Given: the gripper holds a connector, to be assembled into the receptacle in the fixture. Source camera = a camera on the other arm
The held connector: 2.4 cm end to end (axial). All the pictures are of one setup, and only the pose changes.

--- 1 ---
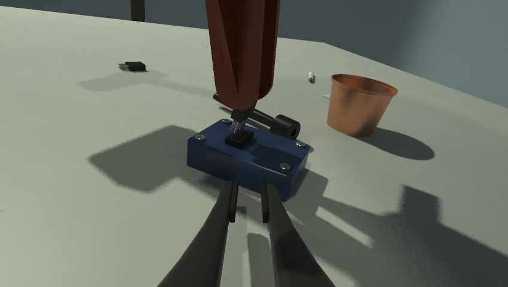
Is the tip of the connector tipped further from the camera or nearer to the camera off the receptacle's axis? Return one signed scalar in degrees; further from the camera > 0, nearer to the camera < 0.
5

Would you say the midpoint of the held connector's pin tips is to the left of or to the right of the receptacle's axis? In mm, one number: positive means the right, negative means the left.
-2

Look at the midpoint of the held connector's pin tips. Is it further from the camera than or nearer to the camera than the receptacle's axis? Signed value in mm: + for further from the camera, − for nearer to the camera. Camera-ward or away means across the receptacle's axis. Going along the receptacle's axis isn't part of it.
1

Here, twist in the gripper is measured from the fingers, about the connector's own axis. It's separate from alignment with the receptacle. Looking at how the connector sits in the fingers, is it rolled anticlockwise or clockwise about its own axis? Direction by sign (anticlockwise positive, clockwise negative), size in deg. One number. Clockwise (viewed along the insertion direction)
-1

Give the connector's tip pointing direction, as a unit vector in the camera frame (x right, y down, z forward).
[-0.32, 0.79, 0.52]

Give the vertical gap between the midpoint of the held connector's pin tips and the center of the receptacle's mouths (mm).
3 mm

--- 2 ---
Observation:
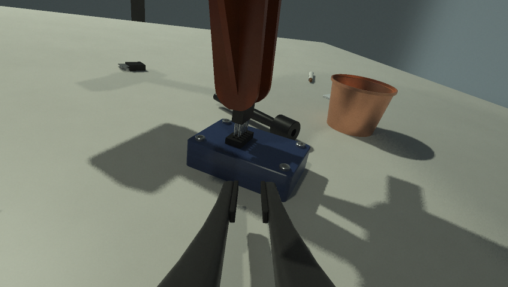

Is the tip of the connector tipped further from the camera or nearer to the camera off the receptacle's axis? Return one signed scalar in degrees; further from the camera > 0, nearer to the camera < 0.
0

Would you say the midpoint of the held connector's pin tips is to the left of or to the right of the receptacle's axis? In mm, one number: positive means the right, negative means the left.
0

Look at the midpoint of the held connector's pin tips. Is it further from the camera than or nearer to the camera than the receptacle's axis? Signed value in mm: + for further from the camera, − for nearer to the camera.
0

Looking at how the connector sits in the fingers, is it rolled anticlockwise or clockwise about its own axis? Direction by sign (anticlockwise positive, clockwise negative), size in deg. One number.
0

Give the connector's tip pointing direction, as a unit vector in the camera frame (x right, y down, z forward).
[-0.14, 0.88, 0.46]

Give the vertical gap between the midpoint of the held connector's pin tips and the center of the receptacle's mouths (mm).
1 mm

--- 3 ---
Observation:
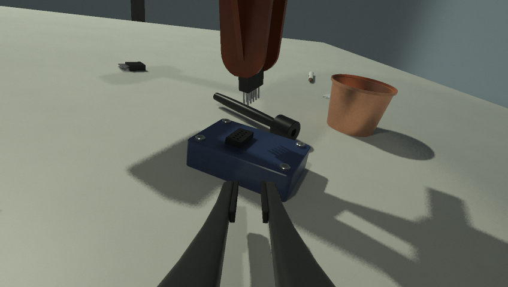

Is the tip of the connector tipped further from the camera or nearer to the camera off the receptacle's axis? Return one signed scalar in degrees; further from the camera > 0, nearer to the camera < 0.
8

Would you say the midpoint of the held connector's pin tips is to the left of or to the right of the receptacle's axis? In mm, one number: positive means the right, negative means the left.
3

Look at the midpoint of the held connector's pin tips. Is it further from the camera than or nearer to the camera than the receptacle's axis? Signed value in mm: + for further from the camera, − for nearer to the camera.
8

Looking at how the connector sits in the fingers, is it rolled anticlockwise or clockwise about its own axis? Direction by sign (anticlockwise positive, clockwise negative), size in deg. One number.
-9

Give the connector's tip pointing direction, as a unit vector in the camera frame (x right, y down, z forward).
[0.00, 0.81, 0.58]

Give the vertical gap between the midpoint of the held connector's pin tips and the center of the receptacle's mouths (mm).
17 mm

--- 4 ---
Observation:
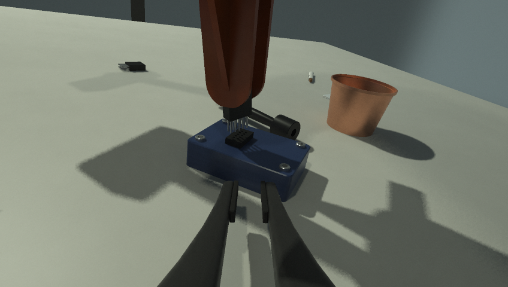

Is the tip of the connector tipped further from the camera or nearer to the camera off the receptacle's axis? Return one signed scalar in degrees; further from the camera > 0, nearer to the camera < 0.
6

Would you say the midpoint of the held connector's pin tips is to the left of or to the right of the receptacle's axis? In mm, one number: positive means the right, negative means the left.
-2

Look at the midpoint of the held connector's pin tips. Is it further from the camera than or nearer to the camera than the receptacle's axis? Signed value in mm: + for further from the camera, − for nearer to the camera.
-2

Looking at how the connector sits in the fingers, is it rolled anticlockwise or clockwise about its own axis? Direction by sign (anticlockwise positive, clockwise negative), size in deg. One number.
-29

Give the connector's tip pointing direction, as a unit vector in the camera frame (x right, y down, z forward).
[-0.01, 0.84, 0.55]

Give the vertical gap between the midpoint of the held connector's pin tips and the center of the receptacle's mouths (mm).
4 mm

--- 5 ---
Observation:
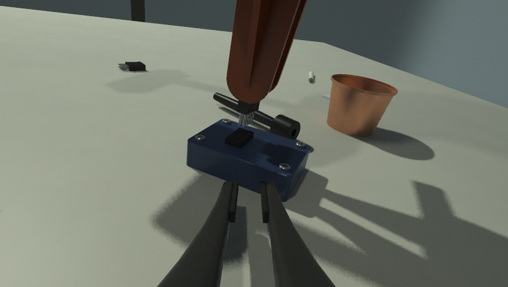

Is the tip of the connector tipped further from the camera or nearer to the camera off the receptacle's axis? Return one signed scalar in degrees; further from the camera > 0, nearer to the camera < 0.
-3

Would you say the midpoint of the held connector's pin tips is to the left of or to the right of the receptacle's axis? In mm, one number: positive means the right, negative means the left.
2

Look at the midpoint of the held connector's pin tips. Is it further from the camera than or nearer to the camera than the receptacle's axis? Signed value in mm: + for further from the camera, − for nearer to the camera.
5

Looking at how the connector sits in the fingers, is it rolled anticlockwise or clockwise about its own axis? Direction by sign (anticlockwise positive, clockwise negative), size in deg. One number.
-10

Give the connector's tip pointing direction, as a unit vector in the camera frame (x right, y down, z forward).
[-0.17, 0.90, 0.40]

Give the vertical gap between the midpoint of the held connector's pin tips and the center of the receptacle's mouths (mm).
5 mm

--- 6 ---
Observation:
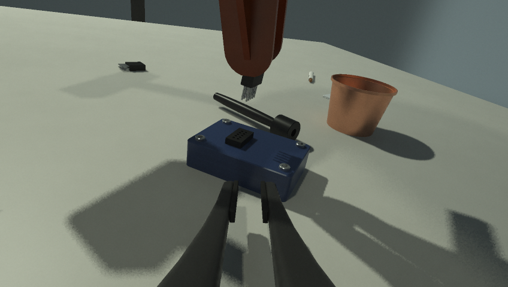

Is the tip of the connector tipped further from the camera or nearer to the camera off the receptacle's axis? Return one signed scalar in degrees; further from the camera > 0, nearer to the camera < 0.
0

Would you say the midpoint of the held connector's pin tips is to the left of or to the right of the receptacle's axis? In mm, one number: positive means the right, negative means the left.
1

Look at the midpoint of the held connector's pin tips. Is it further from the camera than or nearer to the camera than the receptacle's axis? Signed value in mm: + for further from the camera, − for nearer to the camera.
2

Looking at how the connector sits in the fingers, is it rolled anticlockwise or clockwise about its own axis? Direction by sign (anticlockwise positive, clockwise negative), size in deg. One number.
-7

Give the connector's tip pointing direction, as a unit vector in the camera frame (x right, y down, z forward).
[-0.23, 0.86, 0.45]

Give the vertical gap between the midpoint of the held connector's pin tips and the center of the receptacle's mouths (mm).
20 mm

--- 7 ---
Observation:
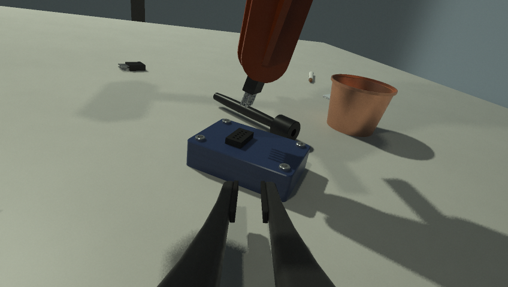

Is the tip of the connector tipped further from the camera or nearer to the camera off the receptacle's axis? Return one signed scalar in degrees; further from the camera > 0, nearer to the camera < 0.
-4

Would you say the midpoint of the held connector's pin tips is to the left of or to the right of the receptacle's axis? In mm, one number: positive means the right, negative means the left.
1

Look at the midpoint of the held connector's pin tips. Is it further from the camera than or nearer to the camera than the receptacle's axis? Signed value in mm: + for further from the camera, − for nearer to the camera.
2

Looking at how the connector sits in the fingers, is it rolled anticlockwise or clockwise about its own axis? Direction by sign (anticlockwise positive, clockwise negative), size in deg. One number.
-29

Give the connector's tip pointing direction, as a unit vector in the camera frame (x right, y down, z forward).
[-0.37, 0.85, 0.38]

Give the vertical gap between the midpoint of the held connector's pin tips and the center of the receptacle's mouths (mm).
17 mm
